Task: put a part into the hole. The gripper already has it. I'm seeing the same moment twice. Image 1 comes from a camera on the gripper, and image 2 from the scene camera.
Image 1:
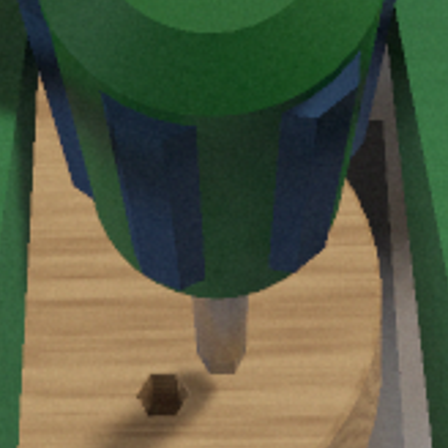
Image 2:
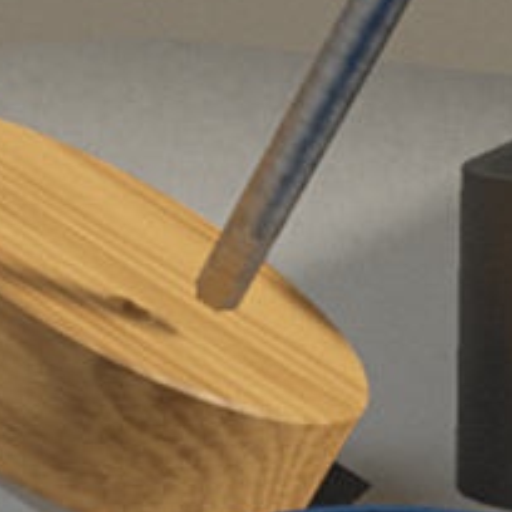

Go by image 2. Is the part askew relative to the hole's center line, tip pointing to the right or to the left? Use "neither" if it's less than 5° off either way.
neither
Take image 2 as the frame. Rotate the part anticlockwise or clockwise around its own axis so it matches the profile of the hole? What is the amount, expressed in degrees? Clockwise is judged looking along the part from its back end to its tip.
clockwise, 1°
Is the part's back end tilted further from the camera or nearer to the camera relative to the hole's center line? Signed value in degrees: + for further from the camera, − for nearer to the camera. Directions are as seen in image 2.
-20
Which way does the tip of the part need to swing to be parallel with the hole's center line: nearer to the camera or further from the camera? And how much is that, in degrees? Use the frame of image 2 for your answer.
nearer, 20°
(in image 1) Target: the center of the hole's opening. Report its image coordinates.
(162, 393)
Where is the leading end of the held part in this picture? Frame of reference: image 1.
(221, 353)
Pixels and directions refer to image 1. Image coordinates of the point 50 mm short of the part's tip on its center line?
(219, 259)
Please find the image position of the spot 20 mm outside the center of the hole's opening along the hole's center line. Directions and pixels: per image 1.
(148, 292)
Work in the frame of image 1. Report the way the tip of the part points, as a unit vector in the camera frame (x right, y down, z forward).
[0.03, 0.41, 0.91]
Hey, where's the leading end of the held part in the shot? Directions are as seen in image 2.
(214, 297)
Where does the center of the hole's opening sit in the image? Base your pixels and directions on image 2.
(131, 307)
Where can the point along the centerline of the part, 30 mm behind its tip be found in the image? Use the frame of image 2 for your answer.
(343, 64)
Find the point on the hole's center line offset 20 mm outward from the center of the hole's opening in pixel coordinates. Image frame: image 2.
(231, 131)
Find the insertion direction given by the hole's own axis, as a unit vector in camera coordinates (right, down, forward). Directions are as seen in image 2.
[-0.47, 0.82, 0.32]
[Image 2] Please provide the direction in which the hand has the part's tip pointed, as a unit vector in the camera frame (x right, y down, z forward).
[-0.36, 0.69, 0.63]
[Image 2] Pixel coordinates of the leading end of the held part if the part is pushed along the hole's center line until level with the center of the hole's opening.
(191, 338)
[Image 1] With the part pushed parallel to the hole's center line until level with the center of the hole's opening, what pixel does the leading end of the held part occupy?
(224, 376)
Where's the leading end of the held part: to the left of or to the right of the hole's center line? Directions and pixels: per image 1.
right
